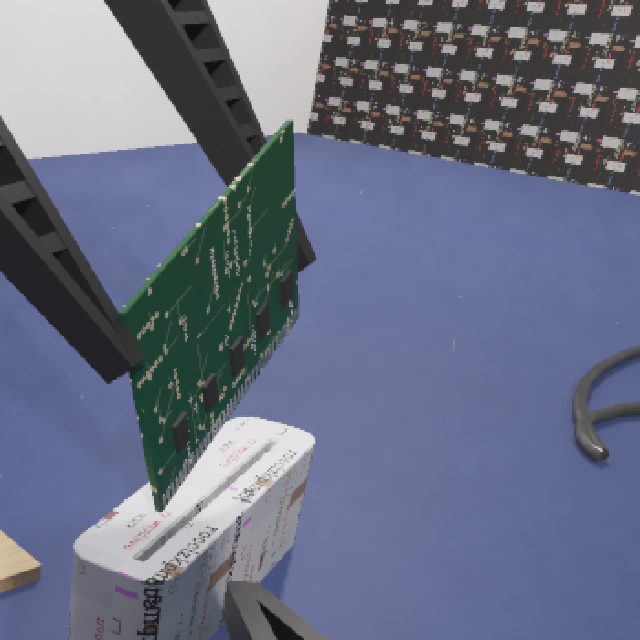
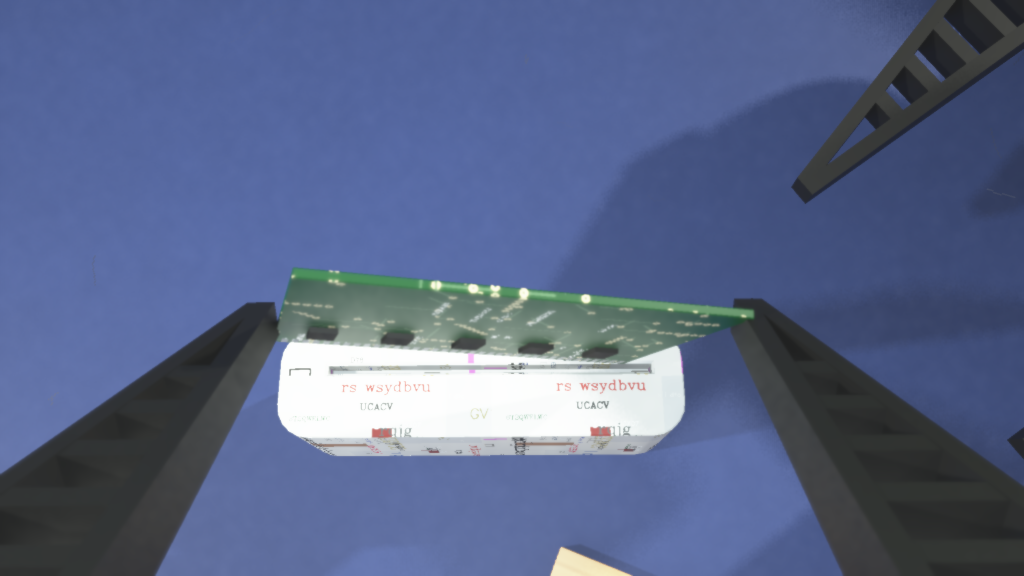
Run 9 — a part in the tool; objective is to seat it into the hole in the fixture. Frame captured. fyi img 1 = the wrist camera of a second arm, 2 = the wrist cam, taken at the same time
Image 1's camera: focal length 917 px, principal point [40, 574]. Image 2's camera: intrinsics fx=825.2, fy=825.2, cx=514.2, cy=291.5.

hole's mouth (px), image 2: [489, 368]
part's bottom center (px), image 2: [459, 349]
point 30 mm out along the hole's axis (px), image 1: [232, 376]
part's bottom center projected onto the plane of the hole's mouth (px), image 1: [221, 482]
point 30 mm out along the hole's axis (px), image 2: [483, 333]
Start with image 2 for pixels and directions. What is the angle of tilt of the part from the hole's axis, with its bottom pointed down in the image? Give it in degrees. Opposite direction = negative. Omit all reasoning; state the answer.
-4
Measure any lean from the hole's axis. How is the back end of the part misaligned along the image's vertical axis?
Tilted down
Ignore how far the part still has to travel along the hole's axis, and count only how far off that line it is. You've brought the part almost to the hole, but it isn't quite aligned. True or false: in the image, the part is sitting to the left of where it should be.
True
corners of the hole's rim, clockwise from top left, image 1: [138, 555], [270, 439], [276, 441], [146, 558]
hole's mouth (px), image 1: [215, 492]
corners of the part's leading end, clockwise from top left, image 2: [282, 334], [615, 356], [615, 363], [281, 342]
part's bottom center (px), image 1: [233, 407]
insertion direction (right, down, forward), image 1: [-0.02, 0.83, 0.55]
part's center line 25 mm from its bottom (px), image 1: [224, 317]
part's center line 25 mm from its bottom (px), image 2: [495, 327]
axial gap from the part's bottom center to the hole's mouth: 20 mm
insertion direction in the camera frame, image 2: [0.01, 0.32, 0.95]
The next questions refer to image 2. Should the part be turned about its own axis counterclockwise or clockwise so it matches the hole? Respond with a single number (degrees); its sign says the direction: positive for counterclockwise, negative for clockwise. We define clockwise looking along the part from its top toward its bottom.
0
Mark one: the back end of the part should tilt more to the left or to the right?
left
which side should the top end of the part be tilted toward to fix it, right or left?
left
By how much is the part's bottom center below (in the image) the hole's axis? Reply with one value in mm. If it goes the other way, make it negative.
1
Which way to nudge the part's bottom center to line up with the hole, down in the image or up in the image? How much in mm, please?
1 mm up
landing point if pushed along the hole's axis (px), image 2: [466, 371]
